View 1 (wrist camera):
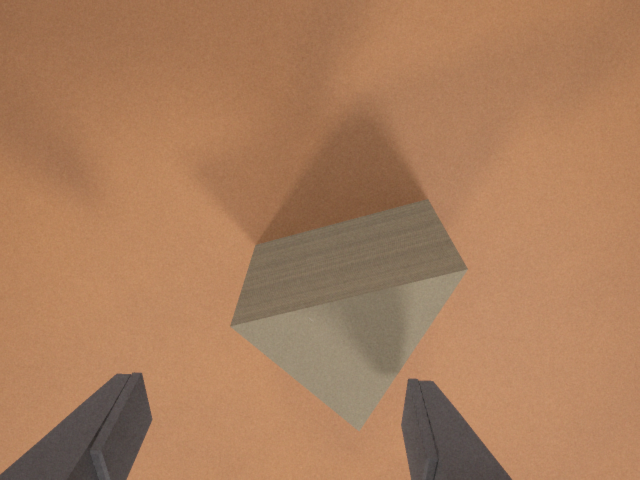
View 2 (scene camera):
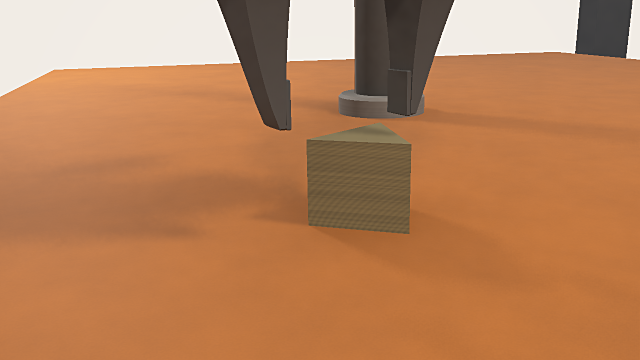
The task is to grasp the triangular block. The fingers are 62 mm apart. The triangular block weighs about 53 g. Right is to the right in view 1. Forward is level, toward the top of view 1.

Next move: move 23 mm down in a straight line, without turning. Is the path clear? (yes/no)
no
